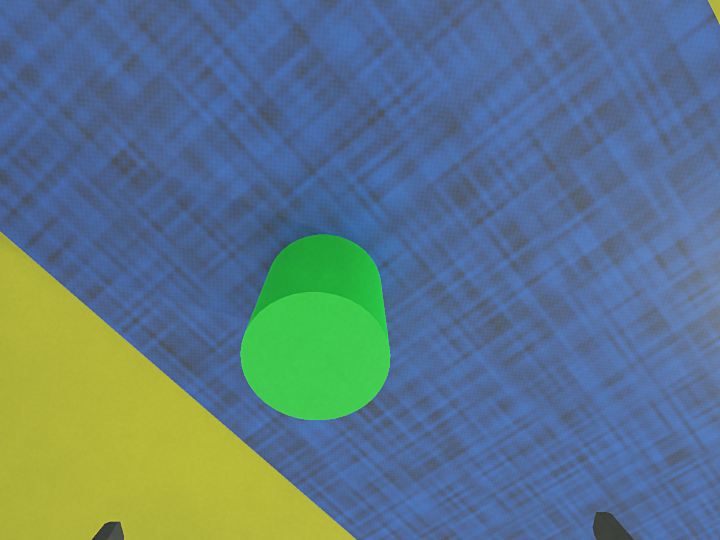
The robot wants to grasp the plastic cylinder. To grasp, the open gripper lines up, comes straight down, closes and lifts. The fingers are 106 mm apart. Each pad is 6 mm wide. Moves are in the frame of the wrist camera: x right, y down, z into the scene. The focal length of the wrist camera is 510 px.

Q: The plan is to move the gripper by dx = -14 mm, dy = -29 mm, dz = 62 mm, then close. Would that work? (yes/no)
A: yes

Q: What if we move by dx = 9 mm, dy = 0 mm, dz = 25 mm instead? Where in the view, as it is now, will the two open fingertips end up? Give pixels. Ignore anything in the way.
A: [197, 483] and [585, 475]

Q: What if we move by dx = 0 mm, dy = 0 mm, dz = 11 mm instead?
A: [143, 506] and [573, 497]

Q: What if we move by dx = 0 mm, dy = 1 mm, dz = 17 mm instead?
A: [153, 499] and [564, 491]

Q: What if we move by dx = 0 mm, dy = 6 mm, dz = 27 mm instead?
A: [168, 501] and [549, 493]

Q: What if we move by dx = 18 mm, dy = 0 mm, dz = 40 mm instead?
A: [245, 461] and [593, 454]

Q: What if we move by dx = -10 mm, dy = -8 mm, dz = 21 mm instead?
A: [119, 459] and [519, 452]

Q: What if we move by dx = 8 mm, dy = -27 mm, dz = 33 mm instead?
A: [202, 375] and [569, 369]
